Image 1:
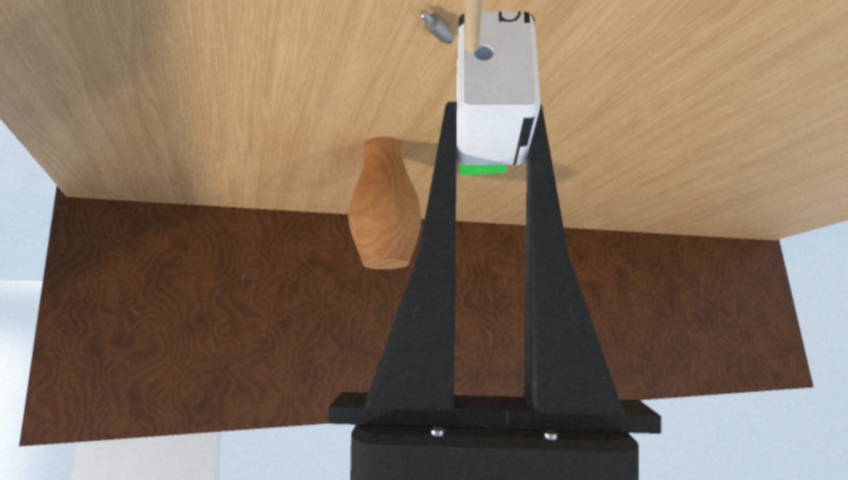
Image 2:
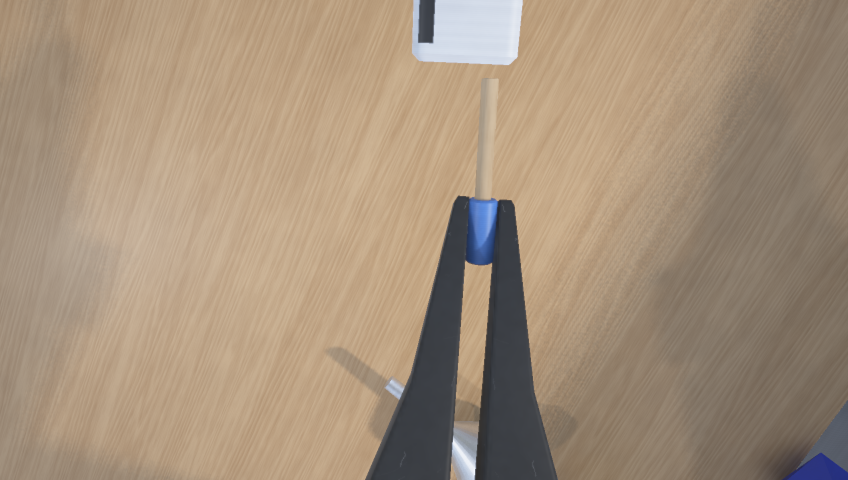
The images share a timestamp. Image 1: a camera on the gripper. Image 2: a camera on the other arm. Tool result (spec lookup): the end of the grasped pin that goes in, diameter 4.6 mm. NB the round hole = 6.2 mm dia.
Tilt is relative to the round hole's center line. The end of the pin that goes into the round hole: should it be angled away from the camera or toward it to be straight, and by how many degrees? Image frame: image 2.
Toward the camera, 5°

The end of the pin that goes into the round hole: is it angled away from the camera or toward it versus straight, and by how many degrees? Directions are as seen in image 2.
Away from the camera, 5°

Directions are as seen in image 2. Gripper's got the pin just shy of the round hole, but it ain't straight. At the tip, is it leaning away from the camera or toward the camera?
Away

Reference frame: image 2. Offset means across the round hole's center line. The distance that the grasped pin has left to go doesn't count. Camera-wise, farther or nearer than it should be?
Nearer

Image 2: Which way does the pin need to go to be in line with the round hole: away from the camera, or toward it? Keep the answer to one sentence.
It needs to go away from the camera.

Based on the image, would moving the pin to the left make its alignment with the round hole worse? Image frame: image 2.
No

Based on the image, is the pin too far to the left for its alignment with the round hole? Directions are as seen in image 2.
No

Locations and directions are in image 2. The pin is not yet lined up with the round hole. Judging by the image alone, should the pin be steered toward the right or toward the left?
Toward the left
